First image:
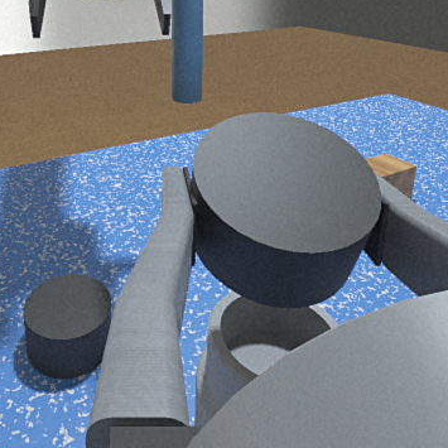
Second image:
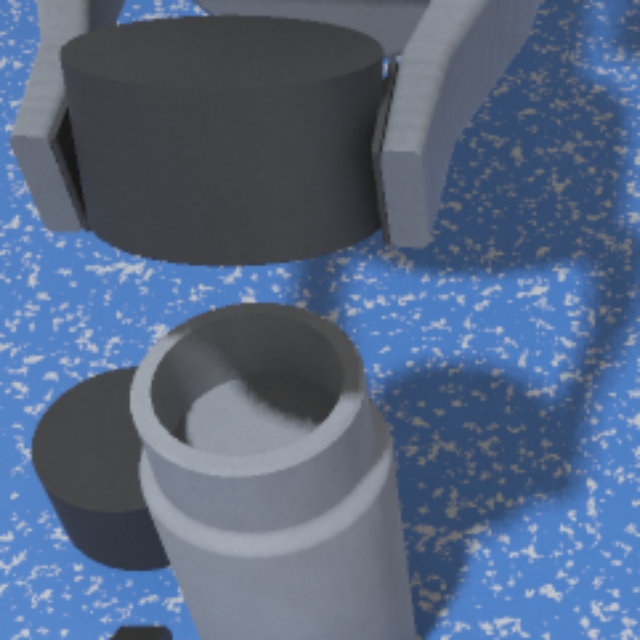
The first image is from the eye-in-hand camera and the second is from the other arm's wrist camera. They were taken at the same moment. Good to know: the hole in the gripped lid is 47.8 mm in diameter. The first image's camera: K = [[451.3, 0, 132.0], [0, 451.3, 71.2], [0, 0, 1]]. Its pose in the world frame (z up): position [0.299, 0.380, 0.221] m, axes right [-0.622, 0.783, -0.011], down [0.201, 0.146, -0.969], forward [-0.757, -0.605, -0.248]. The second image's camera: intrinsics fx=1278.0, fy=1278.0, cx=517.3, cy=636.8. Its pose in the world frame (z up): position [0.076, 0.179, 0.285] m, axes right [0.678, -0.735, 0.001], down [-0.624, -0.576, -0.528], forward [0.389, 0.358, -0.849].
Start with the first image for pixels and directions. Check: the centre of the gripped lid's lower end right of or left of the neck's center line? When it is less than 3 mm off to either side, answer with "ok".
left

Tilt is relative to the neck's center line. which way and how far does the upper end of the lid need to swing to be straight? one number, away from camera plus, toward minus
+20°

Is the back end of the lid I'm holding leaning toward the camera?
Yes.

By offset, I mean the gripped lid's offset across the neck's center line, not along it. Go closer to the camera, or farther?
Farther.

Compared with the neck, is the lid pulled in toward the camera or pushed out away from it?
Pulled in

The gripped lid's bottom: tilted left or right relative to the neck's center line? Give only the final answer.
left

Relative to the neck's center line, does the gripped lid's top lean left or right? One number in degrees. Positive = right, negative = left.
+7
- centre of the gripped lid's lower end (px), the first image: (267, 228)
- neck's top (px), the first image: (277, 333)
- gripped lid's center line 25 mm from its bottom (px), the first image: (282, 174)
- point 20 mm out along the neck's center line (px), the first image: (281, 282)
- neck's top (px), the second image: (247, 382)
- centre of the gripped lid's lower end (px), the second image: (240, 213)
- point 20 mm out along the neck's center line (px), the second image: (228, 306)
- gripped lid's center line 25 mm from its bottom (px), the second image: (225, 57)
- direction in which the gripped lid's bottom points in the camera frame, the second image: [-0.03, 0.80, 0.60]
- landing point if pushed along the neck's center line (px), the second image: (278, 380)
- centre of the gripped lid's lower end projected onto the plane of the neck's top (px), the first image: (260, 335)

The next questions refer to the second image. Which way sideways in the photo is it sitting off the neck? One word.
right

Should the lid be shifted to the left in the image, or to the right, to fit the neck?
It should be shifted to the left.

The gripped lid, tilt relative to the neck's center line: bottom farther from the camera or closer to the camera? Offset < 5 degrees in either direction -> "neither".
closer

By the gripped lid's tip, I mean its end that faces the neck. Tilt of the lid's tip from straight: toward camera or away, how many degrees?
Toward, 20°
